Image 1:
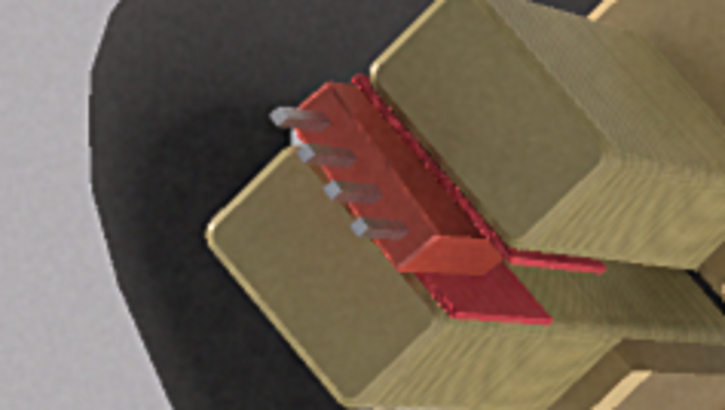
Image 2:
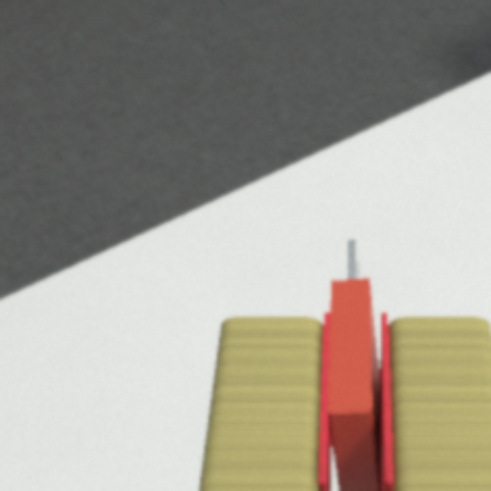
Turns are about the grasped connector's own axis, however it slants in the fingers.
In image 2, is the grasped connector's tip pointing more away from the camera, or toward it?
Away
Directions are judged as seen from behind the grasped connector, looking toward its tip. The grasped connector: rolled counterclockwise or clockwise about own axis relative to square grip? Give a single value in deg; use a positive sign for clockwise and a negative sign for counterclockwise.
-5
